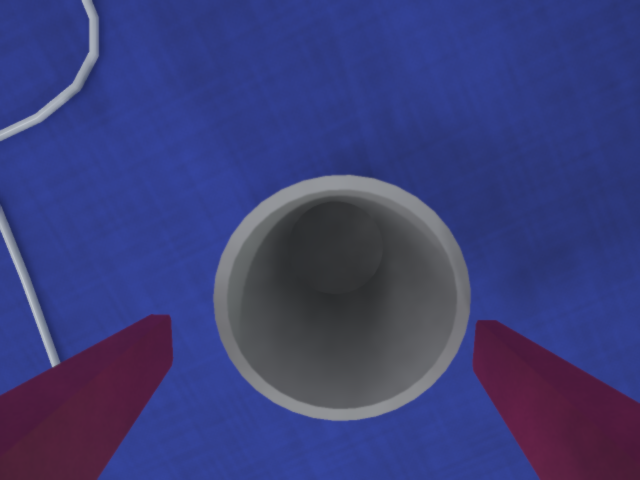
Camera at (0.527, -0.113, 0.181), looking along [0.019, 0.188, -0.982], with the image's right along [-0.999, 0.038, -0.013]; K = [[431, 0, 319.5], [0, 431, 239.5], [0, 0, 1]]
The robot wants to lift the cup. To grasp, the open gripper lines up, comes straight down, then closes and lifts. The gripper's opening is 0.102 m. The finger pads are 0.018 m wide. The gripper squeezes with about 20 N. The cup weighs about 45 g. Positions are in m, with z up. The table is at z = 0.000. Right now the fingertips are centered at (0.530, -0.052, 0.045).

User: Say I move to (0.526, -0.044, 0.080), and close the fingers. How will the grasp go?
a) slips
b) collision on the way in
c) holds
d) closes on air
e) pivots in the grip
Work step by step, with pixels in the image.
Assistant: Open fingertips: (146, 422) and (536, 430)
Their height above the table: 0.080 m
Way in: clear.
Between the pads: nothing. They close 0.005 m short of it.
Answer: d
